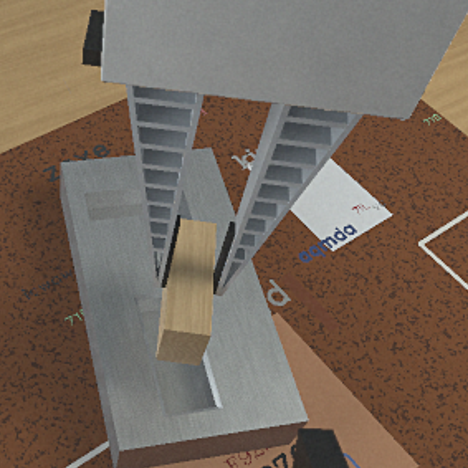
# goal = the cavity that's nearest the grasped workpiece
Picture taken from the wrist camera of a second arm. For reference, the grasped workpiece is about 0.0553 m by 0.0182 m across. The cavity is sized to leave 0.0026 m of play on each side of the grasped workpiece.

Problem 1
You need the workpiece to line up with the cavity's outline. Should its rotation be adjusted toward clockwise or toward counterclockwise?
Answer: It should be adjusted toward counterclockwise.
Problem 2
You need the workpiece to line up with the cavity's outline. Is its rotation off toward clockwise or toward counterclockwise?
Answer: It's off toward clockwise.
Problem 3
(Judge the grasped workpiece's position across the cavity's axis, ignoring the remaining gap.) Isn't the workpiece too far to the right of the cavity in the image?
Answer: No
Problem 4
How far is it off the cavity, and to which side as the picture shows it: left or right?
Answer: 3.1 mm to the left
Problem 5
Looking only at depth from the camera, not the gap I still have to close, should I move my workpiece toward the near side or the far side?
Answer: Toward the near side.
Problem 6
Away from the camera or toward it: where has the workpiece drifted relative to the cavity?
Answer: Away from it
